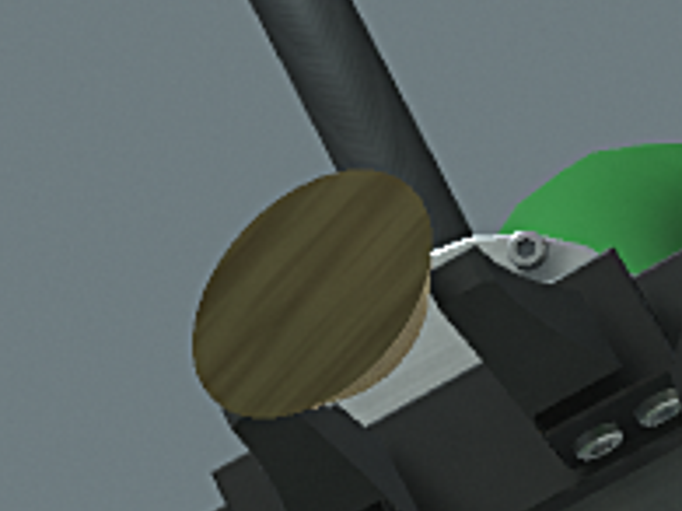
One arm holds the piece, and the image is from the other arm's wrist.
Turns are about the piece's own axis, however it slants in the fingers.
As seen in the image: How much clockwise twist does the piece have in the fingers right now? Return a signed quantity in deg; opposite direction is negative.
-18.1
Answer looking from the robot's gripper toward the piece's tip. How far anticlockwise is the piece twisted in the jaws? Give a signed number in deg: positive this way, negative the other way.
-18.1
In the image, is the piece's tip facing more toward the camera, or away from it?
toward
